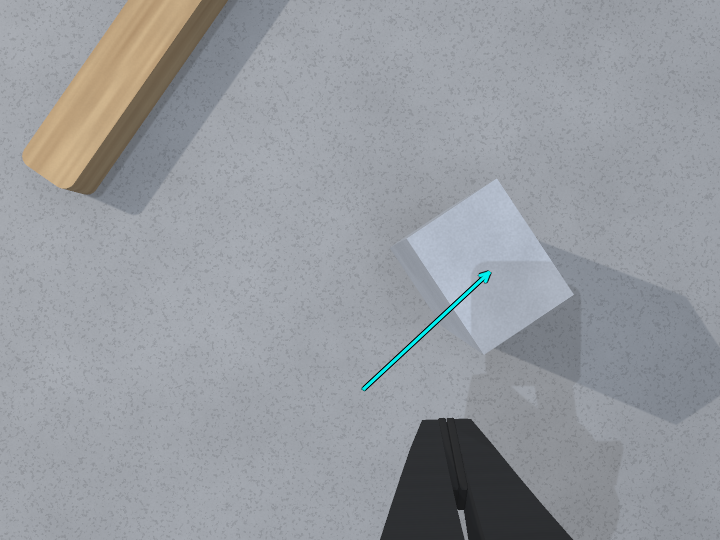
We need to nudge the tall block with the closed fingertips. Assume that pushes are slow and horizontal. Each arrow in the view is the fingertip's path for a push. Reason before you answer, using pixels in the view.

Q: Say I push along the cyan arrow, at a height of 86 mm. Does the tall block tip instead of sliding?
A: Center of mass: (463, 266)
Path: (363, 388) to (488, 273)
The push is 86 mm up, and the edge of the base is 18 mm past the center of mass.
Tipping takes table friction over about 0.2, and most tables have more.
Answer: Yes
